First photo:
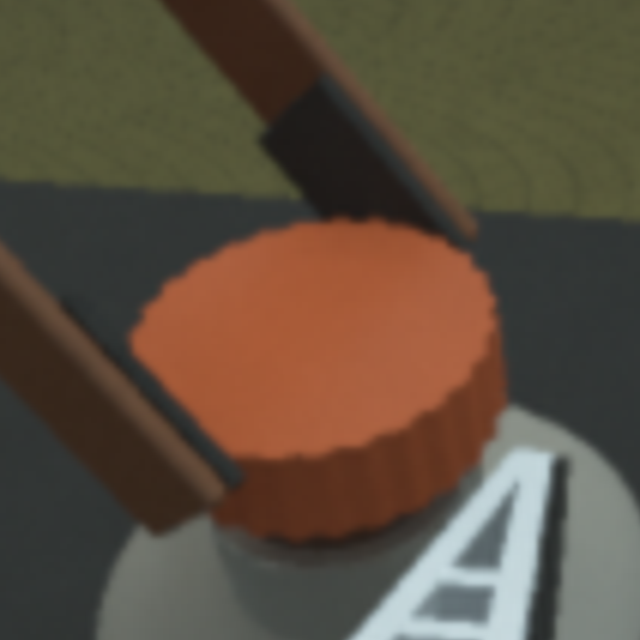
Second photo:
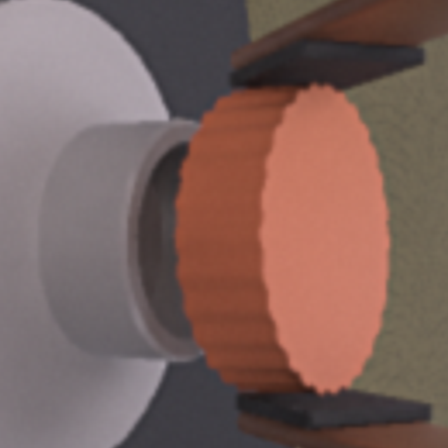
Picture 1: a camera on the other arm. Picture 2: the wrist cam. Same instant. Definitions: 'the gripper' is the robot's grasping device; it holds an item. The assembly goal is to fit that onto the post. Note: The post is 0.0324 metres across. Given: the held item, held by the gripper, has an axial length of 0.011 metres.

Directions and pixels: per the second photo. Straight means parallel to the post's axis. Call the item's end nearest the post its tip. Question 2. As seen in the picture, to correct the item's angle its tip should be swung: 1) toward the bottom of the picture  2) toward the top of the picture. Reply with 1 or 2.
2
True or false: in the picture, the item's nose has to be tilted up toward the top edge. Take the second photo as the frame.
True
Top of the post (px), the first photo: [337, 463]
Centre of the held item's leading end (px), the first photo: [329, 410]
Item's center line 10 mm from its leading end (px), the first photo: [311, 339]
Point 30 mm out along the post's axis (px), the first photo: [278, 255]
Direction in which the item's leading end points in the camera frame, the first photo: [0.12, 0.69, 0.72]
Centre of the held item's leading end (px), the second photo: [253, 241]
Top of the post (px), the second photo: [191, 240]
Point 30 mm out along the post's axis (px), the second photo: [402, 242]
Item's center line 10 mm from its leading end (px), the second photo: [323, 238]
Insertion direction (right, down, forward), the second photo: [-0.87, -0.03, 0.49]
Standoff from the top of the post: 8.8 mm
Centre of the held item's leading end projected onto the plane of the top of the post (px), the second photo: [195, 240]
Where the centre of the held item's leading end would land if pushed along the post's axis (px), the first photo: [344, 466]
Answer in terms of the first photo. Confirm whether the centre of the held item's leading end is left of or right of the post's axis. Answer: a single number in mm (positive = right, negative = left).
0.8
